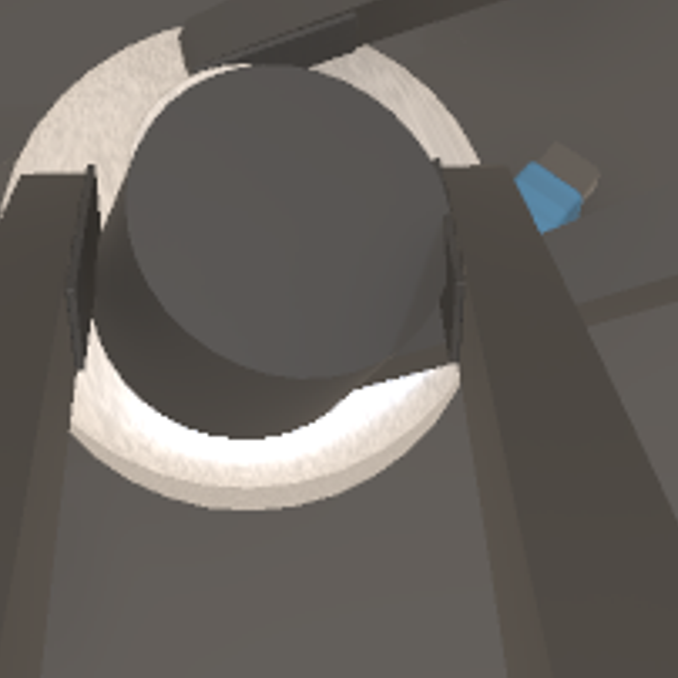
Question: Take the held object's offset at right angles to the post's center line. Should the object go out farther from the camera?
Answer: Yes
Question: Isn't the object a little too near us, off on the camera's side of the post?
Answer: Yes
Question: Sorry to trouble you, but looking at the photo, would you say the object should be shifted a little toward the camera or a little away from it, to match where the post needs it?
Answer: away
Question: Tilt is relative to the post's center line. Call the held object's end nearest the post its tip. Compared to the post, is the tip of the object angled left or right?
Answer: Left.
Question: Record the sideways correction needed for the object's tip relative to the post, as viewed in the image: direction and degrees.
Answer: Right, 16°
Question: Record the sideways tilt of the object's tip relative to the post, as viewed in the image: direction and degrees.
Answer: Left, 16°
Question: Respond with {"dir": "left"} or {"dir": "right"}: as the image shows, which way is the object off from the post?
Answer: {"dir": "left"}
